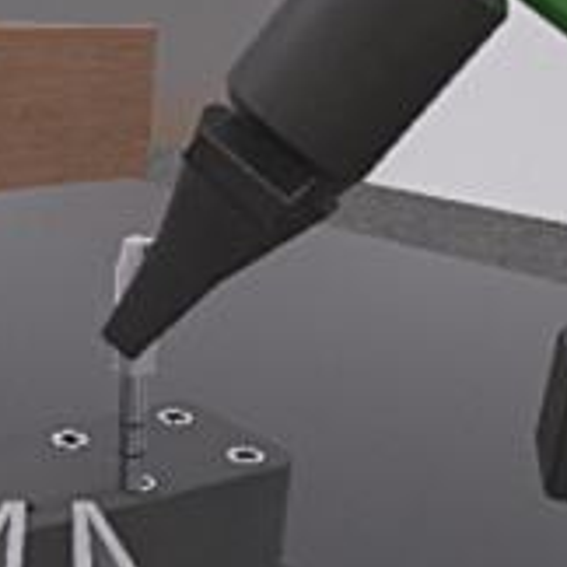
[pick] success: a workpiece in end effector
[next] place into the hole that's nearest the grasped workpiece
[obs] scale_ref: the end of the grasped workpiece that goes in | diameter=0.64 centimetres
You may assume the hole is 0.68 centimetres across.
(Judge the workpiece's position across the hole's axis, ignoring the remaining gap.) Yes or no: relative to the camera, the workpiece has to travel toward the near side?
No

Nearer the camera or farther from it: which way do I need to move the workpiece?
Farther from it.

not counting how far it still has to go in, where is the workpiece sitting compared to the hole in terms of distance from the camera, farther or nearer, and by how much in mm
nearer, 4.2 mm

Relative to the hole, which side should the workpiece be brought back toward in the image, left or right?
Right

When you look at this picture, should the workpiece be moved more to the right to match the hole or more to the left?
right

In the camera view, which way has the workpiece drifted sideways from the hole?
To the left
